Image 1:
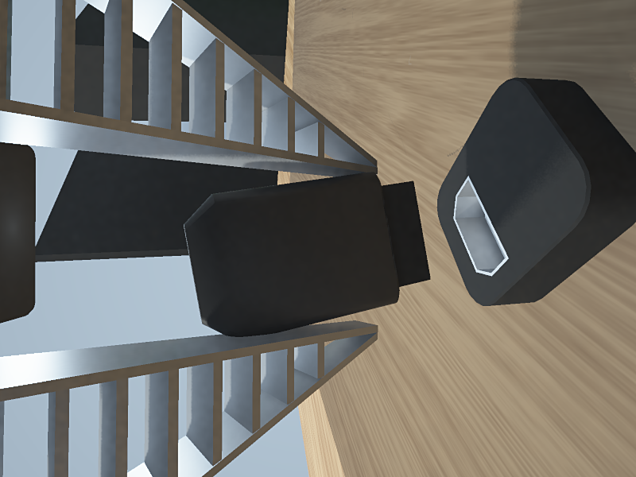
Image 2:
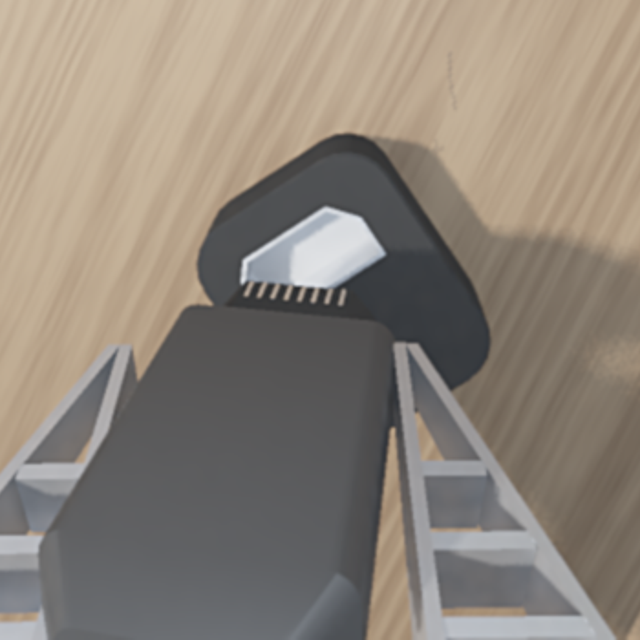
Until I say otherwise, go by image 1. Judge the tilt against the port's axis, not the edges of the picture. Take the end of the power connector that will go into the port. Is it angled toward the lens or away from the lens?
Away from the lens
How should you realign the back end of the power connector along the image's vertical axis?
Tilt it up
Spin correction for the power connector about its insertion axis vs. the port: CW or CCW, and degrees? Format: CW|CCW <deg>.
CCW 34.1
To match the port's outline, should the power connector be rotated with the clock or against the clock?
against
